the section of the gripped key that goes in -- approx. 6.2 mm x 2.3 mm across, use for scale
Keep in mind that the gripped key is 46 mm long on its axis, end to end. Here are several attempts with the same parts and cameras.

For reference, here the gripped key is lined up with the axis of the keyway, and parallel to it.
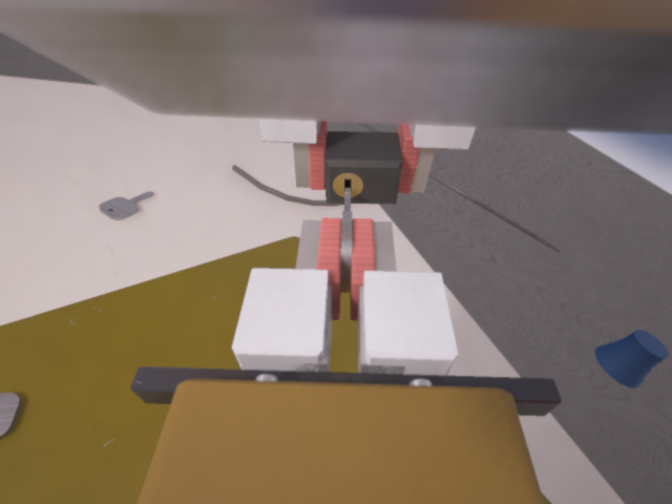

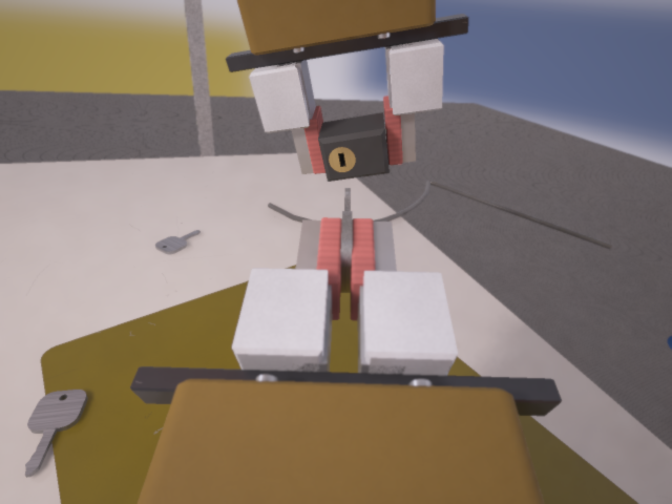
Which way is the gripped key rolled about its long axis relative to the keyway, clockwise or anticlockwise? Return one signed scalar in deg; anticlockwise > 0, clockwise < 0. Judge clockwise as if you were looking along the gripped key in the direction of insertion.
-11
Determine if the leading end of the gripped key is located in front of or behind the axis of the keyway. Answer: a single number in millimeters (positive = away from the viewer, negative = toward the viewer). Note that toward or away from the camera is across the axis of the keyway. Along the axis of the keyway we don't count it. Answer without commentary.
-0.3
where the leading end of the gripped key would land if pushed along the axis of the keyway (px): (350, 160)
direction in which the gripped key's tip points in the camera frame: [0.03, -0.74, 0.68]
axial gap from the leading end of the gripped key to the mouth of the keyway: 27.7 mm
